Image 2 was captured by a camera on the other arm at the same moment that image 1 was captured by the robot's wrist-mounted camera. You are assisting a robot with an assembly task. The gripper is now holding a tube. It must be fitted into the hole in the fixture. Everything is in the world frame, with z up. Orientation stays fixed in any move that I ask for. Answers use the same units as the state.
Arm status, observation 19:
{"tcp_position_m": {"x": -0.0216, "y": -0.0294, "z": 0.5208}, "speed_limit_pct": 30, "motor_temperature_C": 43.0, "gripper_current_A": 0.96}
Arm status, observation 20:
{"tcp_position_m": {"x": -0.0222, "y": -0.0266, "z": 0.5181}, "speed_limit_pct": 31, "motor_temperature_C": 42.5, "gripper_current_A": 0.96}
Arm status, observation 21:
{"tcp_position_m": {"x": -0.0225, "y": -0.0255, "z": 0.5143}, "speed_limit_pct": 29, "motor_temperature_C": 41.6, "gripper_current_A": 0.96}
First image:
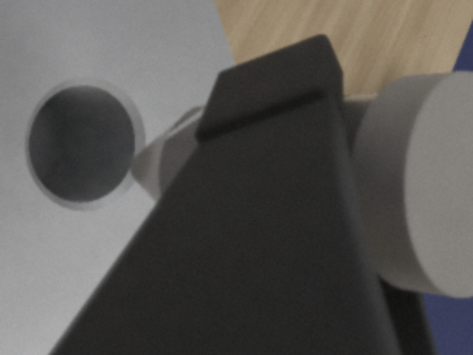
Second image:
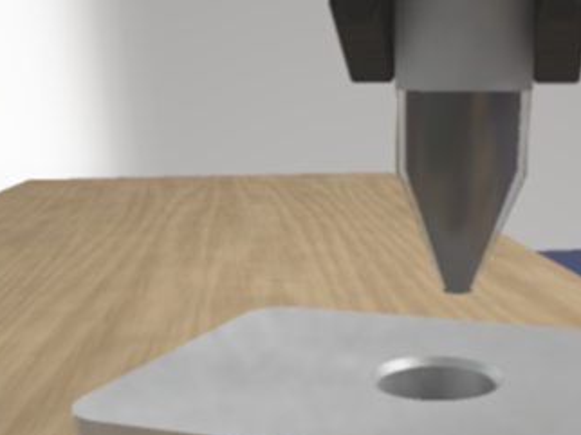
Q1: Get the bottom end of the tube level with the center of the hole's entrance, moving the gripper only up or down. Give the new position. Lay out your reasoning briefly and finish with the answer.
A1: Now at {"x": -0.0225, "y": -0.0255, "z": 0.5143}
Move by {"x": 0.0000, "y": 0.0000, "z": -0.0206}
x: -0.0225 + 0.0000 = -0.0225
y: -0.0255 + 0.0000 = -0.0255
z: 0.5143 - 0.0206 = 0.4937
So: {"x": -0.0225, "y": -0.0255, "z": 0.4937}
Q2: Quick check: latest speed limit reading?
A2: 29%
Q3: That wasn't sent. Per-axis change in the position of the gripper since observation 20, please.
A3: {"x": -0.0003, "y": 0.0011, "z": -0.0038}
